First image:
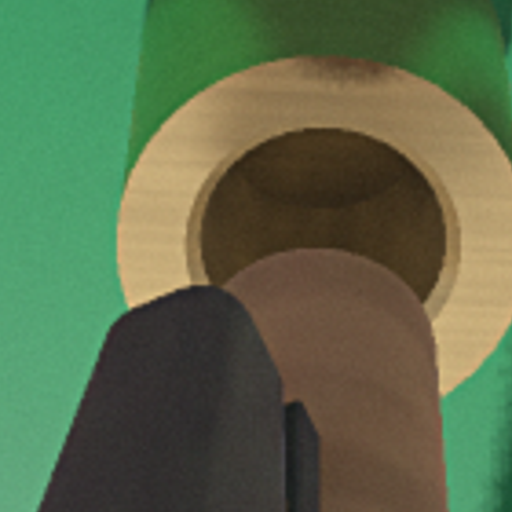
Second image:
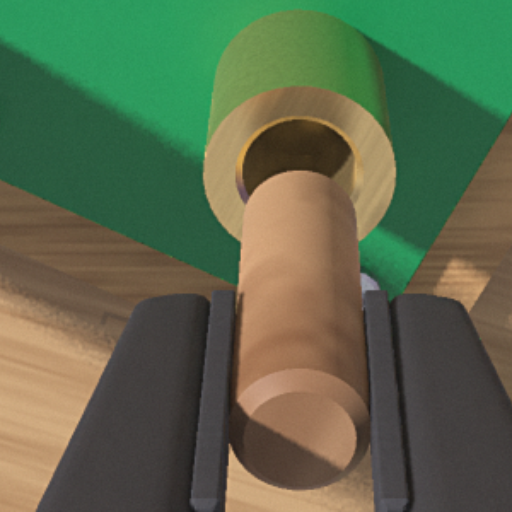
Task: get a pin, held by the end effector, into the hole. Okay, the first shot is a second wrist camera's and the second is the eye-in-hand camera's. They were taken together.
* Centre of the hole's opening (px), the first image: (323, 247)
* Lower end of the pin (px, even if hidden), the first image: (315, 345)
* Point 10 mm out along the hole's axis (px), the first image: (323, 351)
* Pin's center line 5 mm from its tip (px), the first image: (315, 403)
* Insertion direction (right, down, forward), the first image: [0.00, -0.33, 0.94]
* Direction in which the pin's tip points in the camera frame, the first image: [0.00, -0.34, 0.94]
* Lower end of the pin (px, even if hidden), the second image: (299, 216)
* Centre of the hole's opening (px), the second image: (299, 174)
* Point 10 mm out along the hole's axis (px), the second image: (299, 224)
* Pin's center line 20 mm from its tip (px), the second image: (299, 336)
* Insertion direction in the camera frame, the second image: [0.00, -0.34, 0.94]
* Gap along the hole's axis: 9.1 mm
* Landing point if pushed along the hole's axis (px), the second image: (299, 171)
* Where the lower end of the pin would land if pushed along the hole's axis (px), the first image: (315, 250)
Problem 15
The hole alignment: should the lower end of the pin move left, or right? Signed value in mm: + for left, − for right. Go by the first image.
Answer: -0.4
